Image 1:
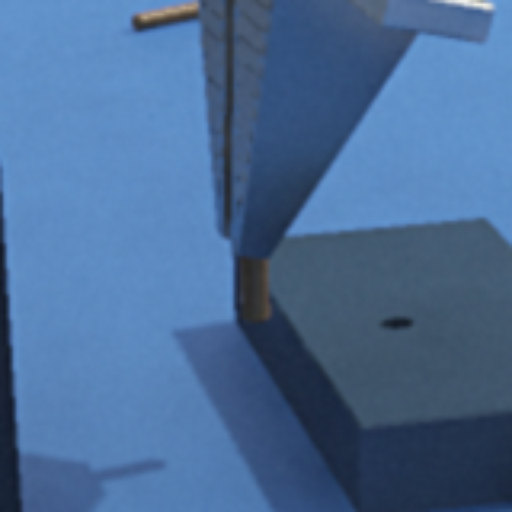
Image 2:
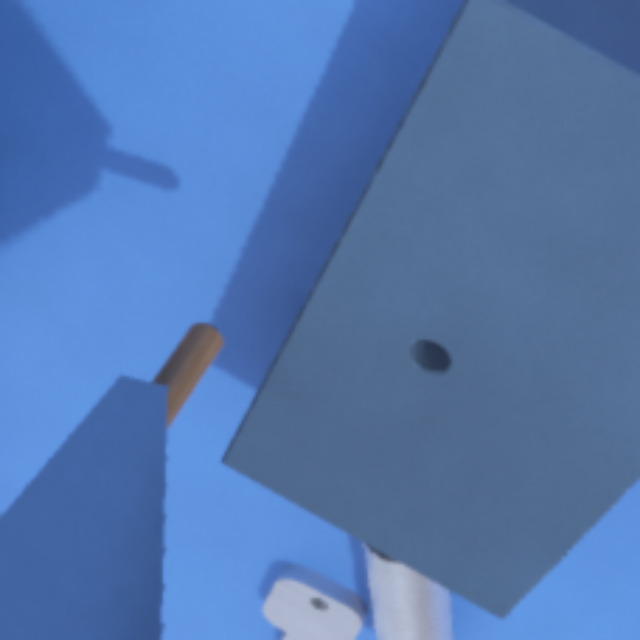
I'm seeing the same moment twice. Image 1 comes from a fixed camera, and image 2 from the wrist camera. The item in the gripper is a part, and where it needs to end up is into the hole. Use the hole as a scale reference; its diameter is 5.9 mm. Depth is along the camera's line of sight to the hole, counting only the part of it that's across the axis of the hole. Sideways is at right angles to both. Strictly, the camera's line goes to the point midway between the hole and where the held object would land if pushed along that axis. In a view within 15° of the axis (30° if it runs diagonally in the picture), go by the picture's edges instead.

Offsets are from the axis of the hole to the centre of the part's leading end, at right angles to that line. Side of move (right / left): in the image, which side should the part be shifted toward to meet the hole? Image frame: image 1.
Right
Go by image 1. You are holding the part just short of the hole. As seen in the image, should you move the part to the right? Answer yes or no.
Yes
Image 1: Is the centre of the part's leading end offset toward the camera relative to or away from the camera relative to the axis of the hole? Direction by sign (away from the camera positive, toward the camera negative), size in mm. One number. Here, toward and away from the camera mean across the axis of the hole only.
-15.5
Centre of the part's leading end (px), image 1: (255, 319)
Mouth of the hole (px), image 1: (395, 322)
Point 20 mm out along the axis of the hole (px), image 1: (395, 219)
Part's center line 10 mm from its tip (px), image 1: (254, 267)
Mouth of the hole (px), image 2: (429, 357)
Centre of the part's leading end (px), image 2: (208, 332)
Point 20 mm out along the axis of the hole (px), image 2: (377, 484)
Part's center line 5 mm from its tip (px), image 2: (189, 361)
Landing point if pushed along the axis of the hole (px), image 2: (232, 297)
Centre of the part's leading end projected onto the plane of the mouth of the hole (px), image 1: (256, 354)
